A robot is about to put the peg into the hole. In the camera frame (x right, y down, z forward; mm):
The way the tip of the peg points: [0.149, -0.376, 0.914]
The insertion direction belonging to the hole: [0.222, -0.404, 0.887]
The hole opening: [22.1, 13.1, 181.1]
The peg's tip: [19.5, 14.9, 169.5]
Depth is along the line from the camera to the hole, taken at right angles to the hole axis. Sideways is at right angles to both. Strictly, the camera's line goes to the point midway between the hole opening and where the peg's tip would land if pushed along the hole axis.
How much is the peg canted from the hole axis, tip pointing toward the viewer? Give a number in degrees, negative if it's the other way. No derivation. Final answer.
-2.7
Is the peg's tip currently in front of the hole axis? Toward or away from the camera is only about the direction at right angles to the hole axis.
yes
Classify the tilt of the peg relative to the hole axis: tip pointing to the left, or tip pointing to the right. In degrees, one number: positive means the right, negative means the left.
-3.8
